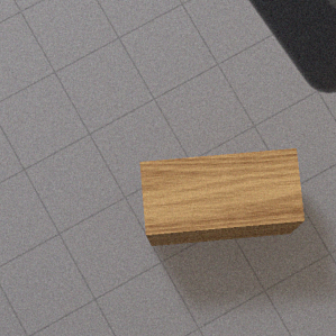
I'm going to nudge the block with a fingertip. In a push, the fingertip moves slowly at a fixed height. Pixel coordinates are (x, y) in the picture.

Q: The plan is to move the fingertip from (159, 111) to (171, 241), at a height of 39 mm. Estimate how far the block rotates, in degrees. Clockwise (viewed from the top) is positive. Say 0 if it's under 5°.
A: -56
